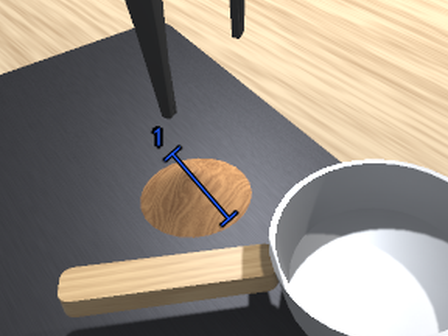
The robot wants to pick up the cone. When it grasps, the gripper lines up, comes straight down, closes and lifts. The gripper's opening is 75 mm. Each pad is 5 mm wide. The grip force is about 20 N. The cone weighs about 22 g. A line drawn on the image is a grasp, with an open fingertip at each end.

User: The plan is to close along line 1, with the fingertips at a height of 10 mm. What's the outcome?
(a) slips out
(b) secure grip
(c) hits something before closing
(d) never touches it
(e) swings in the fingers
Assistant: a
